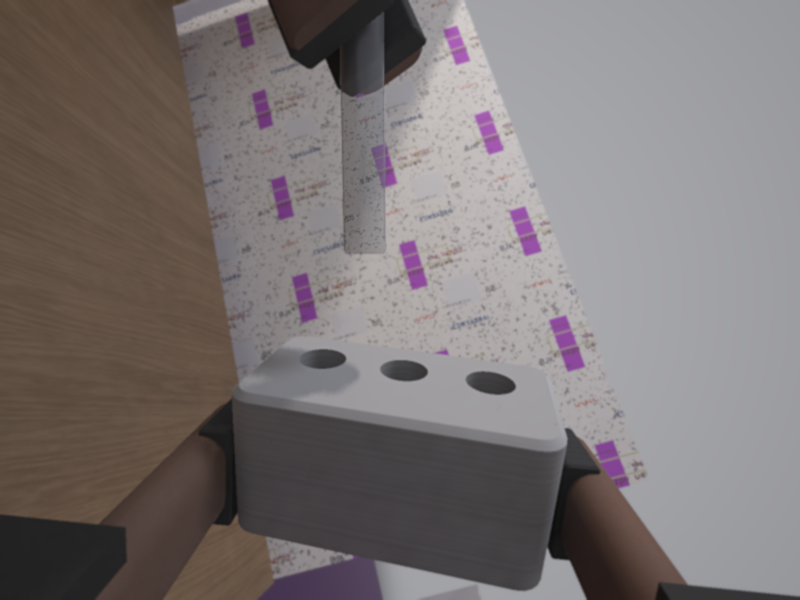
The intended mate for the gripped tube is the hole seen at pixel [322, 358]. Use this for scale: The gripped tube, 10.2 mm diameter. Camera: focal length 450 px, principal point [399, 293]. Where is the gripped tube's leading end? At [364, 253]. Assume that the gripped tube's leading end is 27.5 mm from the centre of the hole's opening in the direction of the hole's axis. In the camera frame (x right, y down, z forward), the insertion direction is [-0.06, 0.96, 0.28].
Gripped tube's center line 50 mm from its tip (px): [361, 38]
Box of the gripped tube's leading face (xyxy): [346, 253, 383, 254]
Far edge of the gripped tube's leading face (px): [364, 253]
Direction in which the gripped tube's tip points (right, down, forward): [0.01, 1.00, 0.10]
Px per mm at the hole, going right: 4.0
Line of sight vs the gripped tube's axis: 89°
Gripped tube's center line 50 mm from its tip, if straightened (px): [374, 22]
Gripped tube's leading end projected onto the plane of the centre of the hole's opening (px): [360, 357]
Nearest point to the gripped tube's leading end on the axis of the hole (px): [324, 253]
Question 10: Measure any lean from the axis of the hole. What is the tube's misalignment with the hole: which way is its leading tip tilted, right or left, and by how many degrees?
Right, 3 degrees
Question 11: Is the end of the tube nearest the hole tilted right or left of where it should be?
right
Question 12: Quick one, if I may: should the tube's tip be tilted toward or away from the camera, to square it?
Away
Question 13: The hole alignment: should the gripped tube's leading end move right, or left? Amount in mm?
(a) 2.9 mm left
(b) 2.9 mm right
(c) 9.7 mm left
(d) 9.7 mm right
c
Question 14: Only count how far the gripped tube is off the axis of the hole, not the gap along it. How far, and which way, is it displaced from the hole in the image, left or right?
9.7 mm right
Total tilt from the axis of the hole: 11°
